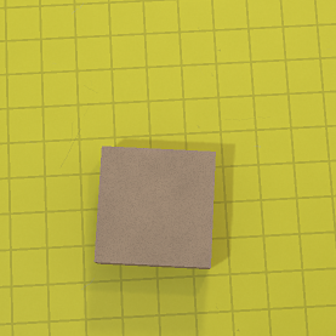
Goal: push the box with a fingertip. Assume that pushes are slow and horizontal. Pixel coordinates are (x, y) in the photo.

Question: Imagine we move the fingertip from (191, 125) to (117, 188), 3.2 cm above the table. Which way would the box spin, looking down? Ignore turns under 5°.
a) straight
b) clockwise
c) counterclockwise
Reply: c
